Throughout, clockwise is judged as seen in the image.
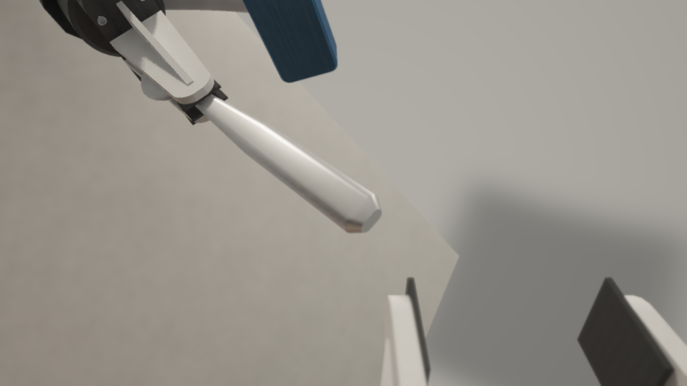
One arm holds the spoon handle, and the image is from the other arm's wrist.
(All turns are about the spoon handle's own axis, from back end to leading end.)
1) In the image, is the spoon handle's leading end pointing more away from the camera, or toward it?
toward
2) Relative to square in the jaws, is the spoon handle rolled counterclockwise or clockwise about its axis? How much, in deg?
7 degrees counterclockwise
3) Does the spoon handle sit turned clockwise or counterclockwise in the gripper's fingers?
counterclockwise
